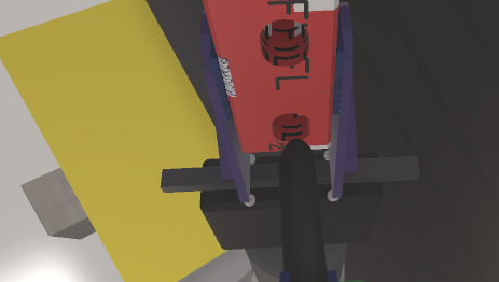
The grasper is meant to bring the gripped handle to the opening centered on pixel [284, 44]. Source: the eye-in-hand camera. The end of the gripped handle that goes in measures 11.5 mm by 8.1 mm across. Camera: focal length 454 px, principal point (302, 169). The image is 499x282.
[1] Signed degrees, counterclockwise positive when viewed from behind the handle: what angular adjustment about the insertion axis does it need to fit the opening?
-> +29

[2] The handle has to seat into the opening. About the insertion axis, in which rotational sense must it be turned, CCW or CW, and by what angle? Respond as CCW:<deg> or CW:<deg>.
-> CCW:29

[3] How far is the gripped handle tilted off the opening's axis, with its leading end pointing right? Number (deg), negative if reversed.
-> -2

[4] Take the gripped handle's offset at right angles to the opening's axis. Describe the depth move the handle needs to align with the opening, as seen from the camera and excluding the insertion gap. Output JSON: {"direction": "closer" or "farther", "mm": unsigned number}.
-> {"direction": "closer", "mm": 26.5}

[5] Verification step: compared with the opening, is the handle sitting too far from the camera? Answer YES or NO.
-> YES

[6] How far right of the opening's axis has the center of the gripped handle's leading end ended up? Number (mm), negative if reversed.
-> +1.3

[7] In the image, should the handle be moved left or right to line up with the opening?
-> Left

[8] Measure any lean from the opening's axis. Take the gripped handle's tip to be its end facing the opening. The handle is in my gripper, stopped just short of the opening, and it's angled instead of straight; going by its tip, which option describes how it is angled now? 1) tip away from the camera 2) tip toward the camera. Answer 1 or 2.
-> 1
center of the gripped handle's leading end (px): (294, 146)
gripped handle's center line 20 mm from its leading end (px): (299, 211)
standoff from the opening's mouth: 11.1 mm
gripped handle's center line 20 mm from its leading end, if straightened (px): (297, 214)
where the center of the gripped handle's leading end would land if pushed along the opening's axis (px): (292, 112)
